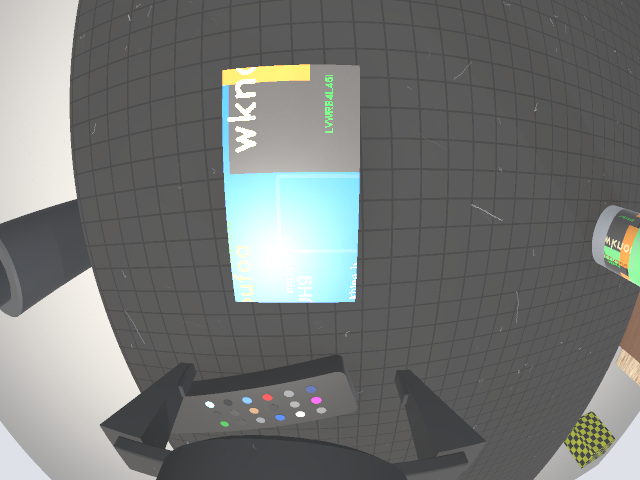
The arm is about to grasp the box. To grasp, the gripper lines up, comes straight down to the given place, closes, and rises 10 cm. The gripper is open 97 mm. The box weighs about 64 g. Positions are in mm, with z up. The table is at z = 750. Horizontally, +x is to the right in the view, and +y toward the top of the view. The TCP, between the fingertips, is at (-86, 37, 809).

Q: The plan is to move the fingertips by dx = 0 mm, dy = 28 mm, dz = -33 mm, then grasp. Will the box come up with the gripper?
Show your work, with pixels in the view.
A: Open fingertips: (205, 289) and (386, 294)
Their height above the table: 26 mm
Way in: clear.
Between the pads: nothing. They close 8 mm to the side of it.
Answer: No
